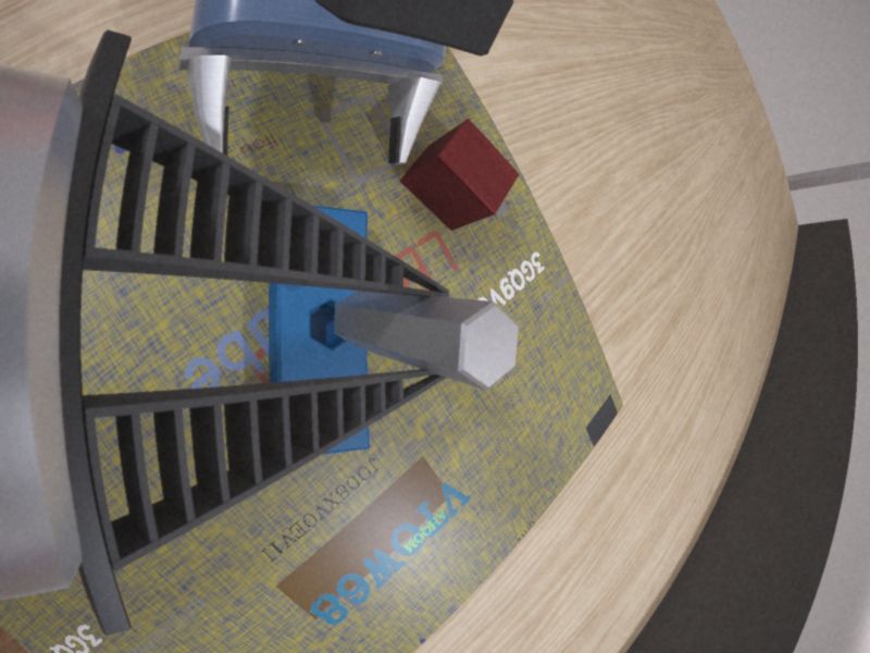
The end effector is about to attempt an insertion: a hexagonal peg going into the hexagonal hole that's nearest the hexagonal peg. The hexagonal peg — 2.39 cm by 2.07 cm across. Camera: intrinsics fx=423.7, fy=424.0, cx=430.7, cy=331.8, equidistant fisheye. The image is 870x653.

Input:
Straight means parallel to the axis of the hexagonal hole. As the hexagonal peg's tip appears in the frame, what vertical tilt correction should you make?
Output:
Tip tilted down

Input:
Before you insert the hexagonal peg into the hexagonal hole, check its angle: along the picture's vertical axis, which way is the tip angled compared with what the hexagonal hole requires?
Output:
Up

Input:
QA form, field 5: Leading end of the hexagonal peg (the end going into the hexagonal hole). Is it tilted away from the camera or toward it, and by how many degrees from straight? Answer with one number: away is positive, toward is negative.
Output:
-2°

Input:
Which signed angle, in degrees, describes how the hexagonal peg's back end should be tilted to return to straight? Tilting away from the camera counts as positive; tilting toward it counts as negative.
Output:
-2°

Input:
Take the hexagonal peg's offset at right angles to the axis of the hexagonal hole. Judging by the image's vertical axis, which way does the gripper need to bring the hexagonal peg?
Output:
Down

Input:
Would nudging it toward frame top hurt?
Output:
Yes
